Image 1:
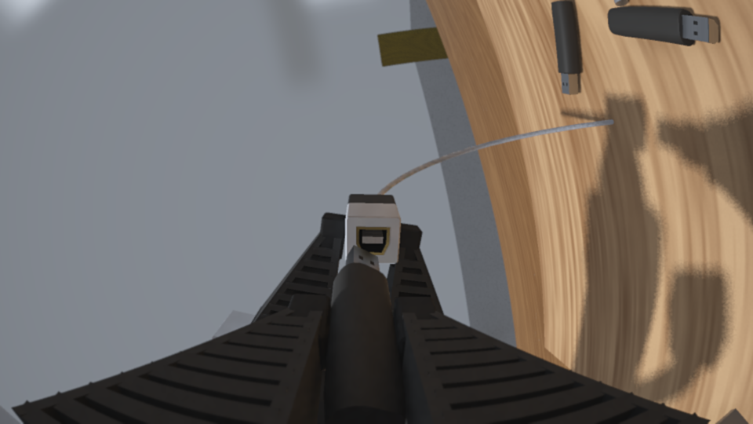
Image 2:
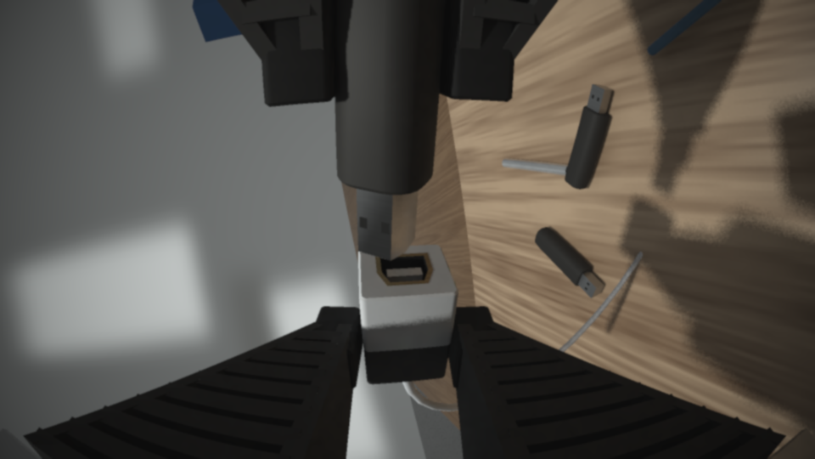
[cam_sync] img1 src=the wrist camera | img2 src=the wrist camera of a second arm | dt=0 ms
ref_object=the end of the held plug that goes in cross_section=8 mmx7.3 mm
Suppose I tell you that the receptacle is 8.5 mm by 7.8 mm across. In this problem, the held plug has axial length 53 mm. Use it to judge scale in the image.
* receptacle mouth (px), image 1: (372, 241)
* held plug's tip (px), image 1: (359, 259)
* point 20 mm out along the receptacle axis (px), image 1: (375, 274)
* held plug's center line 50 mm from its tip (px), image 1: (364, 410)
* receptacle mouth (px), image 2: (404, 268)
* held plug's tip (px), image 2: (384, 245)
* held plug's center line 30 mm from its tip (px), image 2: (389, 50)
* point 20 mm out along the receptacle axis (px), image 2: (407, 162)
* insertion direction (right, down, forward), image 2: [-0.02, 0.87, 0.49]
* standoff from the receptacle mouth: 7.0 mm
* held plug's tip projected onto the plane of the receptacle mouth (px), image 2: (384, 279)
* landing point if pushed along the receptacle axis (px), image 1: (359, 249)
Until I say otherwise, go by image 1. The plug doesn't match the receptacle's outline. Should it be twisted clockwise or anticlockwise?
anticlockwise
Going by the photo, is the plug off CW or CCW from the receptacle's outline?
It's off 29° CW.
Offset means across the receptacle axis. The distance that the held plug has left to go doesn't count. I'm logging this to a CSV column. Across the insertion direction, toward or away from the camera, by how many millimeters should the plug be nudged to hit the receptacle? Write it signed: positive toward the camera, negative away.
2.7
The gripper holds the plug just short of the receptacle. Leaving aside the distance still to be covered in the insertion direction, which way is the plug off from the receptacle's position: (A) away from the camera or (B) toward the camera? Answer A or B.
A
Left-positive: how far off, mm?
4.0 mm
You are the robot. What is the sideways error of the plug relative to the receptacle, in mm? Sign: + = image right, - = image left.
-4.0 mm
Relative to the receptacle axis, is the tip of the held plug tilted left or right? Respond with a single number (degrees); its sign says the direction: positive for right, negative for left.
-1
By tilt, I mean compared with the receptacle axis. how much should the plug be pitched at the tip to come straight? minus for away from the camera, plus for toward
-2°
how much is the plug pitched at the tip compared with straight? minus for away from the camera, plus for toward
+2°
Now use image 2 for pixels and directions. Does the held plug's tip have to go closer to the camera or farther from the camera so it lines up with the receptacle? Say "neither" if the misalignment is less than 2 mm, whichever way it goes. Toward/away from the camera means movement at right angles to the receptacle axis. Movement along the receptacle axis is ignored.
farther
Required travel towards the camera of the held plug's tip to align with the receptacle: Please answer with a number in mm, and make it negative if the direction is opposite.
-3.3
